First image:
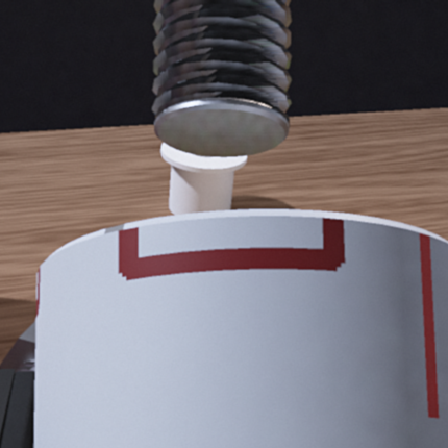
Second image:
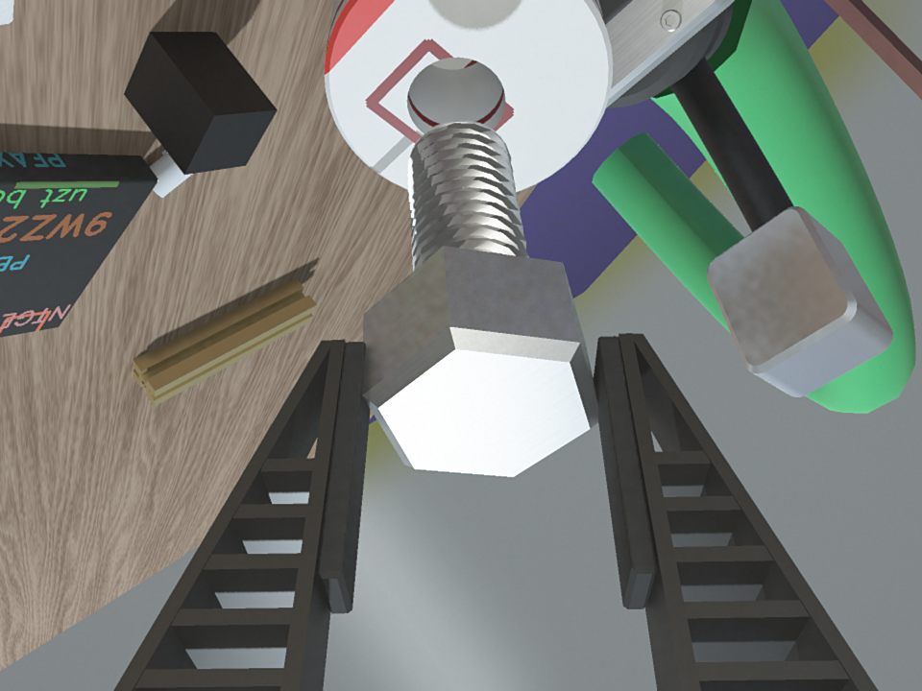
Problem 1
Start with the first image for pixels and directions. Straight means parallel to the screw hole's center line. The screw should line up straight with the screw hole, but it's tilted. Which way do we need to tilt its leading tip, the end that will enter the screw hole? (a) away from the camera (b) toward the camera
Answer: b
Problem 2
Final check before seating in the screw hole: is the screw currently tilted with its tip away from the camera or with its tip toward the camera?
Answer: It is tilted with its tip 2° away from the camera.
